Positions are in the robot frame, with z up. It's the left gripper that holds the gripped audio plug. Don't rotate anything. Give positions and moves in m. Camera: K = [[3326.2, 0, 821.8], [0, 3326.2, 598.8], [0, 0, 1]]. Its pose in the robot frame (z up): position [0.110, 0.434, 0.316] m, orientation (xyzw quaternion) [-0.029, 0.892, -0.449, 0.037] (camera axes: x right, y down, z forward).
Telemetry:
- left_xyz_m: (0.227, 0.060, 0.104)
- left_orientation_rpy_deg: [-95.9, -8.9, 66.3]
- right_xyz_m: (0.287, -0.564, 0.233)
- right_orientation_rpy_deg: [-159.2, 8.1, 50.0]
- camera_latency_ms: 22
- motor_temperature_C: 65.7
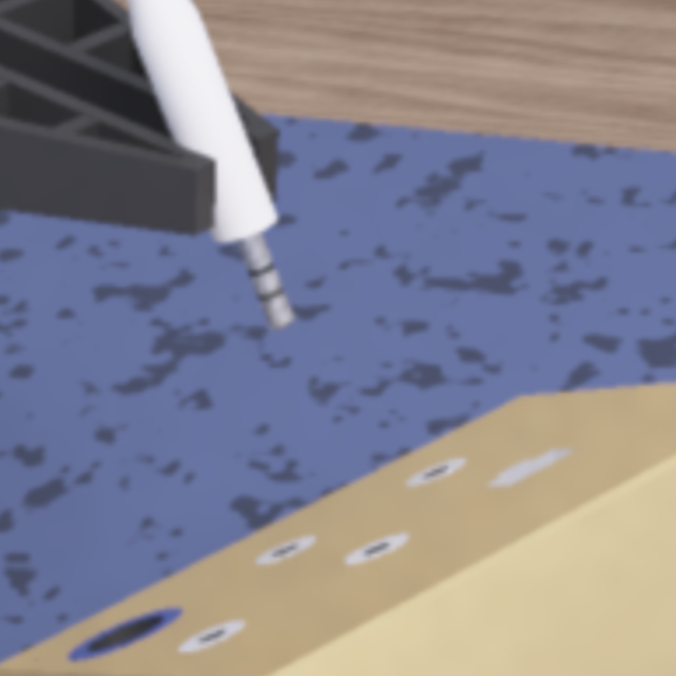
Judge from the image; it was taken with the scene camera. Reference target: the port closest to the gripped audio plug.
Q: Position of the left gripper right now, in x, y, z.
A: (0.227, 0.060, 0.104)
